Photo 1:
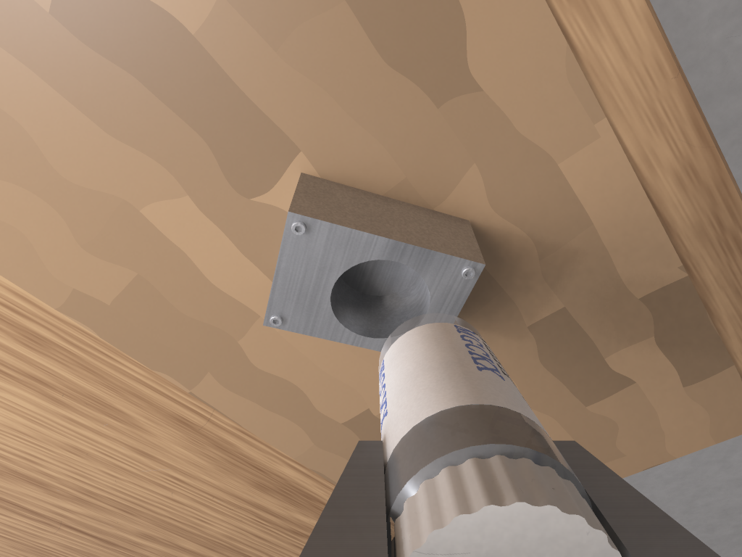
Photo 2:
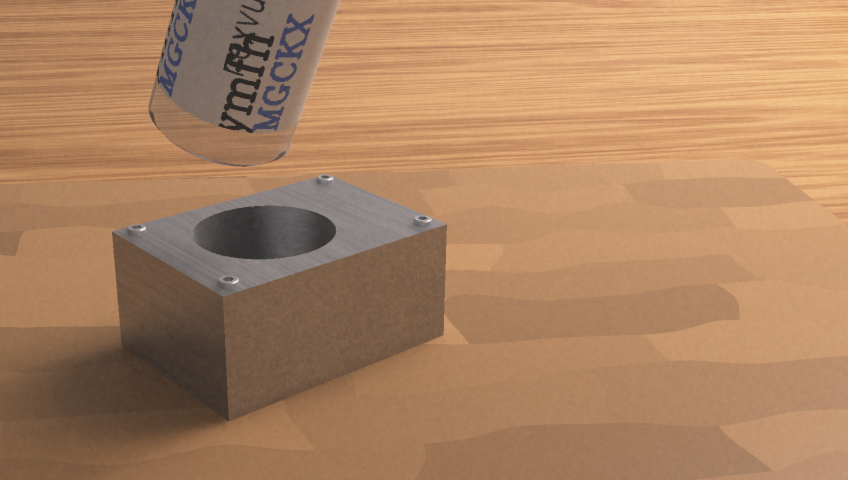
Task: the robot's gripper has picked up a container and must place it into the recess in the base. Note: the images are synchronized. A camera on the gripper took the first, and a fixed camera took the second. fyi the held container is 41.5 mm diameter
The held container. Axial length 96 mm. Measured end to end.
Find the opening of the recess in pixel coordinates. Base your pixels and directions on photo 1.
(380, 301)
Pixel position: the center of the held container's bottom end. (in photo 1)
(433, 364)
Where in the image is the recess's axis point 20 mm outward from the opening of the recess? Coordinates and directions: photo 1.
(380, 331)
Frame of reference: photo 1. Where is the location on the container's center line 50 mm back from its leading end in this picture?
(459, 442)
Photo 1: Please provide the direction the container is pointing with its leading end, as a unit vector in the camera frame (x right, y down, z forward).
[0.00, -0.23, 0.97]
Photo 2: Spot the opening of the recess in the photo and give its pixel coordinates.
(264, 231)
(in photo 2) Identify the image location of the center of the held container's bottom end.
(219, 128)
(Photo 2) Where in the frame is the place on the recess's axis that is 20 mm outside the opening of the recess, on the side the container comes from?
(262, 170)
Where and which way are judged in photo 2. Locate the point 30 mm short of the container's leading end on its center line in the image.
(246, 36)
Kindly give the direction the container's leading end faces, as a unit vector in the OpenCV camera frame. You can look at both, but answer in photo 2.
[-0.34, 0.78, 0.53]
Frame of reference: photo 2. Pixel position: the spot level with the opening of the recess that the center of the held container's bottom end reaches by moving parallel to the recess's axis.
(225, 251)
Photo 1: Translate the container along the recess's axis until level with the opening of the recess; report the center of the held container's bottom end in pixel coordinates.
(424, 300)
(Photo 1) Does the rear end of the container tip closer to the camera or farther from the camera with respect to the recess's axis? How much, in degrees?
closer, 21.7°
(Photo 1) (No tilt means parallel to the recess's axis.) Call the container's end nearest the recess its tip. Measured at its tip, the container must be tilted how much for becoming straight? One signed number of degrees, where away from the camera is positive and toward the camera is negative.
-21.7°
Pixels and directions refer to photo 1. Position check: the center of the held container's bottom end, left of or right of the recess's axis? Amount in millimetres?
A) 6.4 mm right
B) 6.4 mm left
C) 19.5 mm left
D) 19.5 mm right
D
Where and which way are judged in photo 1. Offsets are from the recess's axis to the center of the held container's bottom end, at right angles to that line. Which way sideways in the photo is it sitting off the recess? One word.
right
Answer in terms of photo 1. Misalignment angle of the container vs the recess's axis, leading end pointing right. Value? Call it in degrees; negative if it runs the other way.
-2.4
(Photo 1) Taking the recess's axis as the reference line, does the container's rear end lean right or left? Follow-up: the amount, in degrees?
right, 2.4°
